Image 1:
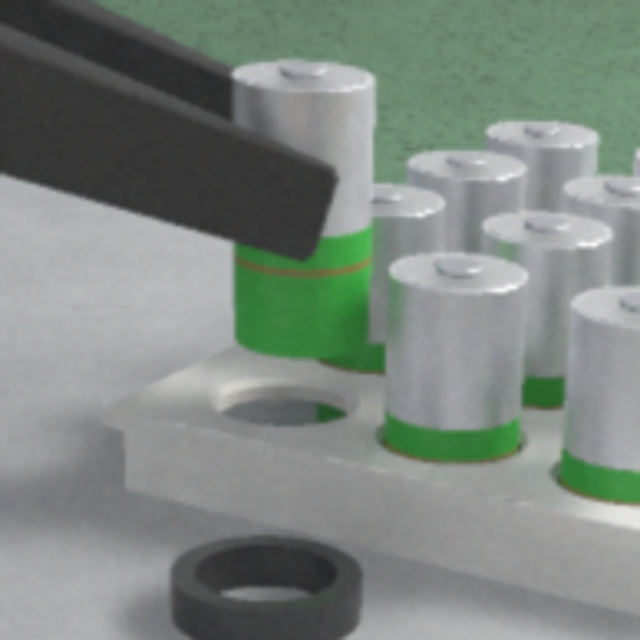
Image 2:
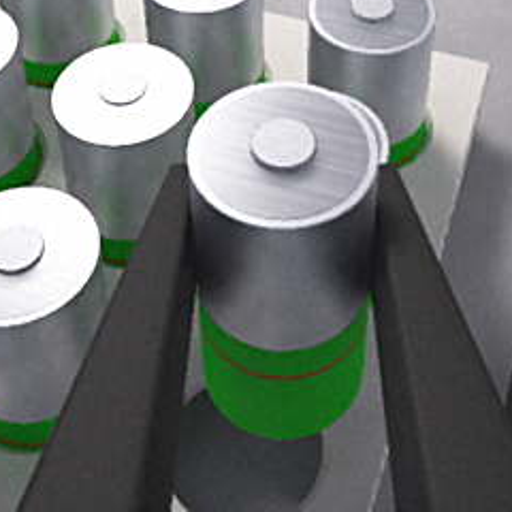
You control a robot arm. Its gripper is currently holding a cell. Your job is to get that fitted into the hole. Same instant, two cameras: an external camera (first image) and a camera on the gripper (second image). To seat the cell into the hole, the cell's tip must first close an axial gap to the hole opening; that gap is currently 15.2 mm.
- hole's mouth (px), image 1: (284, 400)
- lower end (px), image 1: (301, 339)
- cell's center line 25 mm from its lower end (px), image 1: (302, 210)
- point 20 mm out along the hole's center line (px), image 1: (285, 302)
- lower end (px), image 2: (283, 361)
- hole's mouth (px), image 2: (242, 440)
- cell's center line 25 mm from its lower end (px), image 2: (283, 264)
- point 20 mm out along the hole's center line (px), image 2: (239, 371)
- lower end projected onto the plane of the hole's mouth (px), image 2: (283, 412)
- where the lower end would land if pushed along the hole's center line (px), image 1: (300, 413)
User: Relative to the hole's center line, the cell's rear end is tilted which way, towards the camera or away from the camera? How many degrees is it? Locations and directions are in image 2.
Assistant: 0°
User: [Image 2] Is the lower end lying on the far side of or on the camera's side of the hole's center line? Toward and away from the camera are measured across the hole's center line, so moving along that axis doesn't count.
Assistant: far side
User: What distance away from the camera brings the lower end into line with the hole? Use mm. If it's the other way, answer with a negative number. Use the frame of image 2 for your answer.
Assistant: -4.4
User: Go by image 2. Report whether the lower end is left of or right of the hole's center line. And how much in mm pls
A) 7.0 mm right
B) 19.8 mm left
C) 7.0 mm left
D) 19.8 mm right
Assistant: A
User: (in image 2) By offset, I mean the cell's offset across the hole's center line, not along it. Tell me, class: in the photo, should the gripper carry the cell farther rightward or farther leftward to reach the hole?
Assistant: It should carry it farther leftward.
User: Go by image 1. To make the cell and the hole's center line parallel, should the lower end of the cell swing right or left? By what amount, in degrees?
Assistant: 0°
